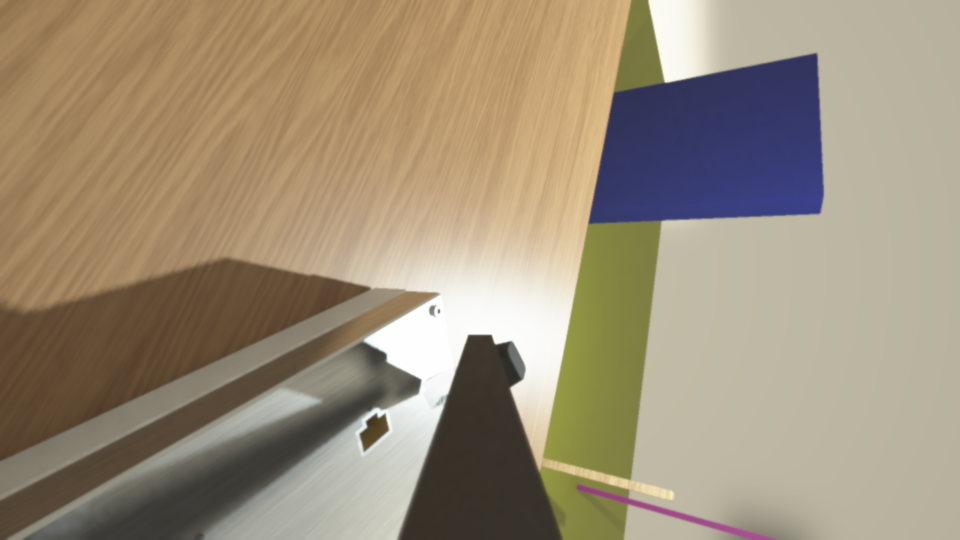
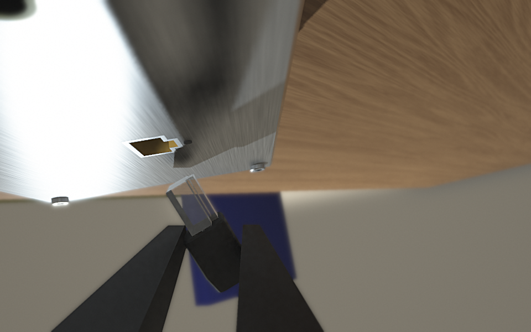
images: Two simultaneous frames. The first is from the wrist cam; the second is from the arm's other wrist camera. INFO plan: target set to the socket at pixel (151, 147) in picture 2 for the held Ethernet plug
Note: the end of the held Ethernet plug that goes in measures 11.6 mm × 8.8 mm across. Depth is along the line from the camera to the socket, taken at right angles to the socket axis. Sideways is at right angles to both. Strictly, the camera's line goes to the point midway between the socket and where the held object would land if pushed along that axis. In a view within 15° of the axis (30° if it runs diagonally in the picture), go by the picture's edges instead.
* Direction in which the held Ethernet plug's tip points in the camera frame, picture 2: [-0.48, -0.86, -0.19]
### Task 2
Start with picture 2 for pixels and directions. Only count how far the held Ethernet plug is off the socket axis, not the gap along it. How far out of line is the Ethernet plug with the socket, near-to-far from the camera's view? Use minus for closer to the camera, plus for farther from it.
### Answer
+23.5 mm
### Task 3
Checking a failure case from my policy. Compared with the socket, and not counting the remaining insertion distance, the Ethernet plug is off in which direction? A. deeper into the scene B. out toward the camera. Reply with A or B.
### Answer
A
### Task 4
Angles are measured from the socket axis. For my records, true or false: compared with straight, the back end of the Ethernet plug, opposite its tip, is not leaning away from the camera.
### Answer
False
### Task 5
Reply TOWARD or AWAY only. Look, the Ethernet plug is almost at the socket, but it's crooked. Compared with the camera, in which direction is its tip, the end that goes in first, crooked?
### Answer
TOWARD
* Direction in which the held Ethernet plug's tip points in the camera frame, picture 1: [-0.87, 0.42, 0.26]
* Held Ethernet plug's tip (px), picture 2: (176, 183)
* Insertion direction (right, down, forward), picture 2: [-0.18, -0.96, 0.21]
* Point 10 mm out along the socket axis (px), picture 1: (398, 438)
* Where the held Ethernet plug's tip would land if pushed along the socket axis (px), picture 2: (174, 168)
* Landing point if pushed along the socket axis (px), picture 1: (421, 392)
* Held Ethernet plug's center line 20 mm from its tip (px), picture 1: (480, 374)
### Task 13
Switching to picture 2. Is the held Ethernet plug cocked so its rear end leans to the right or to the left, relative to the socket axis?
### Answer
Right
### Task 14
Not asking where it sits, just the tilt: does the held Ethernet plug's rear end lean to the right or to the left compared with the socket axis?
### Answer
Right
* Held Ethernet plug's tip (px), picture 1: (431, 394)
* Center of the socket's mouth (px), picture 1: (374, 431)
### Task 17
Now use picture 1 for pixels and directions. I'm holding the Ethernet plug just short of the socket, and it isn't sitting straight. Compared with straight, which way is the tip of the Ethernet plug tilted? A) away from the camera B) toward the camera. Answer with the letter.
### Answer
B
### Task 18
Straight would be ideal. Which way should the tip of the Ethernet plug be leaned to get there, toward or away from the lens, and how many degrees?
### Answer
Away from the lens, 3°
